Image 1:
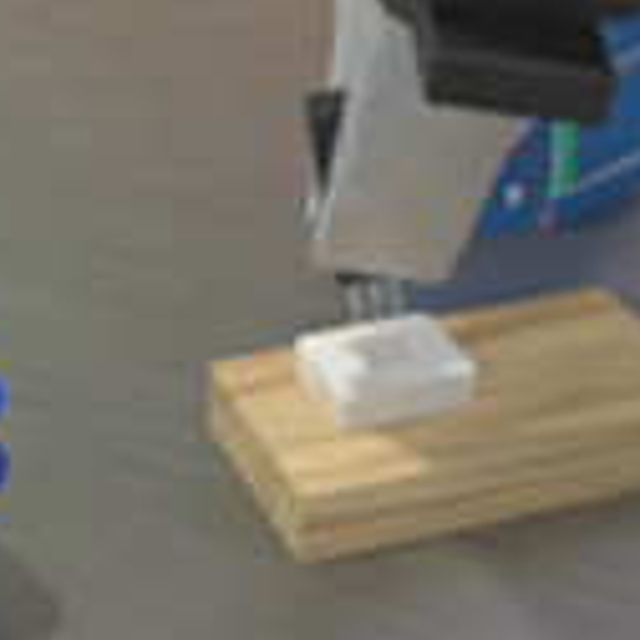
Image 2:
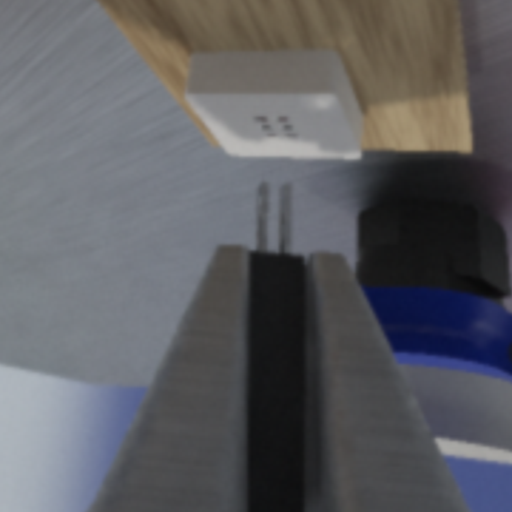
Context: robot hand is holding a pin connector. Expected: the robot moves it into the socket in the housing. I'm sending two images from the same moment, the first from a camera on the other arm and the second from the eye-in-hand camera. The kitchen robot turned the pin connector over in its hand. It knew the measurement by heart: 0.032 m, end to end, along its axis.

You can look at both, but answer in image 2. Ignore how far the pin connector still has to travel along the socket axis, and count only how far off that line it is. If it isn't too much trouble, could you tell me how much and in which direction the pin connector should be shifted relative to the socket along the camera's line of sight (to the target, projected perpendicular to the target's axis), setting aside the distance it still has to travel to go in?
1.2 mm toward the camera
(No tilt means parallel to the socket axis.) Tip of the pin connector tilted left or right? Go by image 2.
Left
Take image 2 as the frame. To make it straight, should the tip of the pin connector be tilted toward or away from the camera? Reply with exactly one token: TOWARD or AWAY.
AWAY
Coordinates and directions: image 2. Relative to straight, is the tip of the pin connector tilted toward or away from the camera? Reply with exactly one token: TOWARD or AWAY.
TOWARD
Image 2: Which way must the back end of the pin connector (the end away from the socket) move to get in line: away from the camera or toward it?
Toward it
